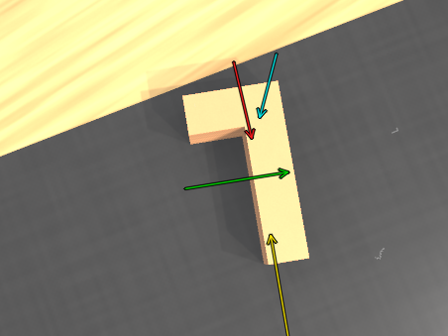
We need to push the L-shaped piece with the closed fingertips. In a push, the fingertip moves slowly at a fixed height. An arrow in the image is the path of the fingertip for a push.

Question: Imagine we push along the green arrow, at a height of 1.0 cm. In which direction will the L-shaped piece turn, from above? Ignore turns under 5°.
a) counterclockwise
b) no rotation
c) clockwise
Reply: a
